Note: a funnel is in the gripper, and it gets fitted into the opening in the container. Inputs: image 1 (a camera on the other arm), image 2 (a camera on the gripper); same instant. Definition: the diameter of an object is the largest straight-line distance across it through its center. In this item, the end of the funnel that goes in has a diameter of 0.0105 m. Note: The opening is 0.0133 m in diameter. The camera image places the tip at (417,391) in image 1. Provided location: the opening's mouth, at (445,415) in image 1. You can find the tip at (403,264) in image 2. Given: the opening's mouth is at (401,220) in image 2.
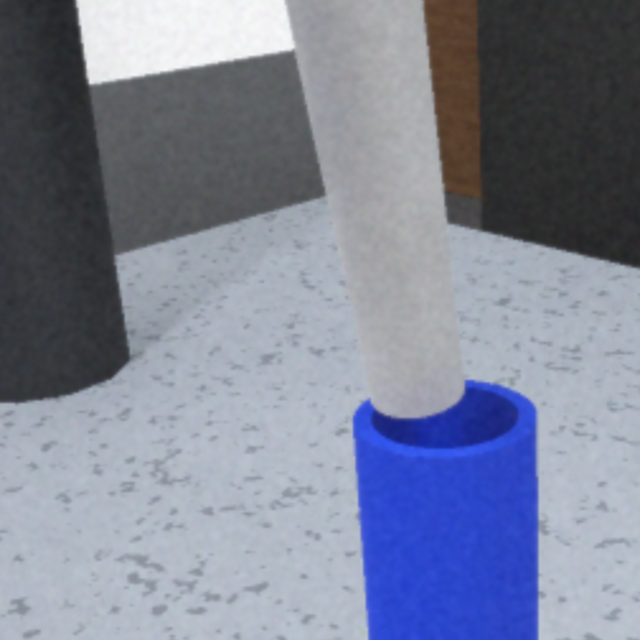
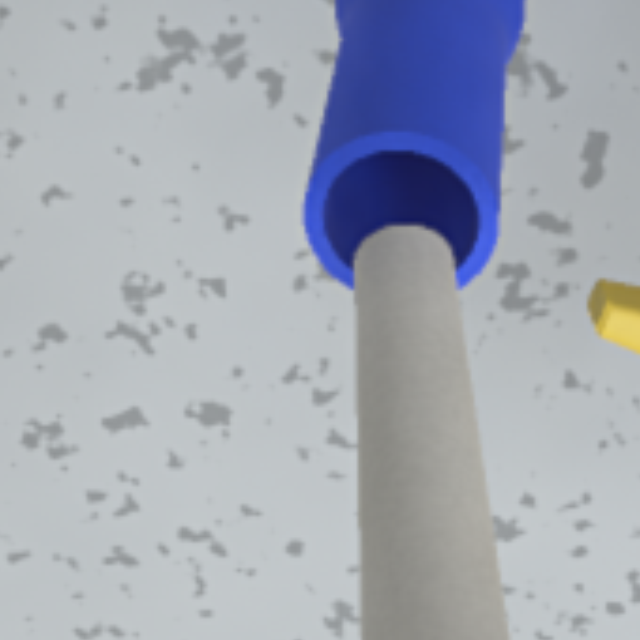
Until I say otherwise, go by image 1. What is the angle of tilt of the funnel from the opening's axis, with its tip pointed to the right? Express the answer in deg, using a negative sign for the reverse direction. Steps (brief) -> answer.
Tip at (417,391)
30 mm back along its center line: (361,49)
If it were straight, that would be at (400,33)
The difference has a component of 38.3 px to the left
At about 13.26 px/mm, that's 38.3 / 13.26 = 2.9 mm
Its back end leans asin(2.9 / 30) = 6° that way, so its tip points to the right
Answer: 6

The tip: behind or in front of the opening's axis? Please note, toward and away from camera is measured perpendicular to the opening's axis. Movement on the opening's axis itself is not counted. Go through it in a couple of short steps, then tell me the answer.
Image 1: tip at (417,391), opening at (445,415)
Image 2: tip at (403,264), opening at (401,220)
Let g be the gap along the axis, d the offset away from image 1's camera, and s the offset to the right in image 1
s ≈ -2.3 mm
In image 1 it looks 2.2 mm out along the axis: 0.91 g + 0.42 d = 2.2
In image 2 it looks 0.7 mm across the axis (right is positive): -0.99 d + 0.14 s = 0.7
Solving: g = 2.9 mm, d = -1.0 mm
Answer: in front

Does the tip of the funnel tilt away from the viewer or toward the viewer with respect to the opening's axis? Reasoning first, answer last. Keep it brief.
If it were straight, the funnel would be seen about 66° from end-on
It's seen about 58° from end-on
Its back end leans 66 - 58 = 8° toward the viewer, so its tip points away from the viewer
Answer: away
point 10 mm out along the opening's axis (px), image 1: (441,310)
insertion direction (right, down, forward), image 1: [0.02, 0.89, 0.45]
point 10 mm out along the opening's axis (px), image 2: (392,282)
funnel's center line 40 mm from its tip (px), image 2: (434,630)
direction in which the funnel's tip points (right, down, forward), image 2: [-0.12, -0.72, 0.69]
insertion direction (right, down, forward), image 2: [-0.01, -0.62, 0.78]
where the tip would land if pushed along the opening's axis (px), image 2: (406,247)
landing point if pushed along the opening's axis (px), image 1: (419,421)
